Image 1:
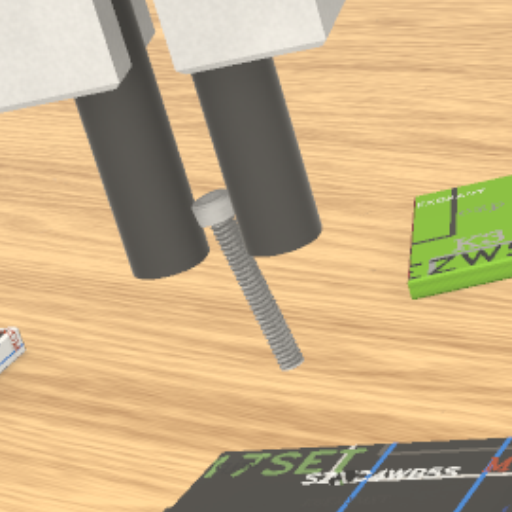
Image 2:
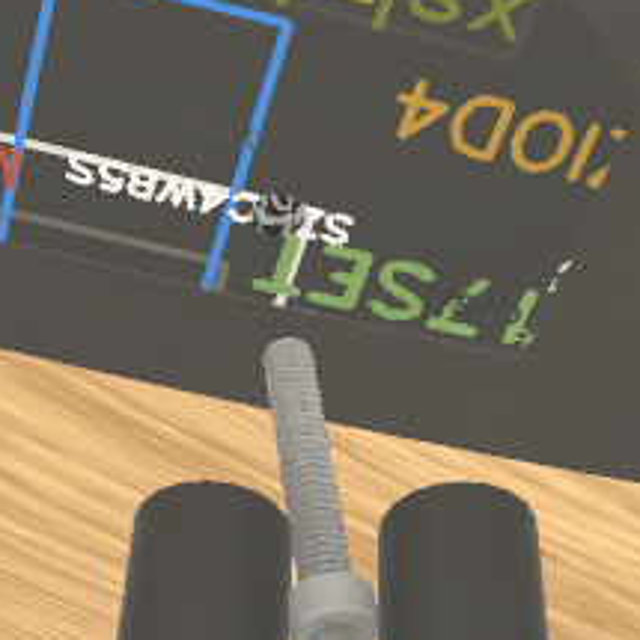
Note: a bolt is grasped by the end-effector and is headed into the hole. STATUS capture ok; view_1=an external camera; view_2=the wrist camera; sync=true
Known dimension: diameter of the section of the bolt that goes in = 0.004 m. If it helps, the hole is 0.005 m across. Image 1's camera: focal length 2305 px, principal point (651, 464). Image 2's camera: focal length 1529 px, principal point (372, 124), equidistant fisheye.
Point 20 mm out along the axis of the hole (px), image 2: (266, 369)
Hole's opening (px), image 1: (343, 476)
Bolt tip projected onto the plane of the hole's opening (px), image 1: (330, 485)
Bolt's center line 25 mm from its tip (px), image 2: (329, 598)
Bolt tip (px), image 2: (287, 354)
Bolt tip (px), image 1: (292, 364)
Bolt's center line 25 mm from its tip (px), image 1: (220, 217)
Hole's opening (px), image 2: (278, 217)
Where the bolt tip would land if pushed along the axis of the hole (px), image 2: (297, 197)
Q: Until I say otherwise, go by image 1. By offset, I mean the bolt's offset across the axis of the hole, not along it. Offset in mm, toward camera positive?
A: 2 mm
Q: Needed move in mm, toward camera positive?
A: -2 mm
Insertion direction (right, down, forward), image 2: [0.00, -0.57, 0.82]
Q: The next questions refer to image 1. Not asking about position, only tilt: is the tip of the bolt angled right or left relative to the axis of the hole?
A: Right
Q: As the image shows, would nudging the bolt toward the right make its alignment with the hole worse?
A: No
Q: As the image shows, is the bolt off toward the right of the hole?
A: No
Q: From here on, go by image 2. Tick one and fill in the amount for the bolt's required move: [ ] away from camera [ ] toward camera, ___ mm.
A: Away from camera, 2 mm
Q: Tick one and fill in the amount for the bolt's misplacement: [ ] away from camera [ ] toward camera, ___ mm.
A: Toward camera, 2 mm
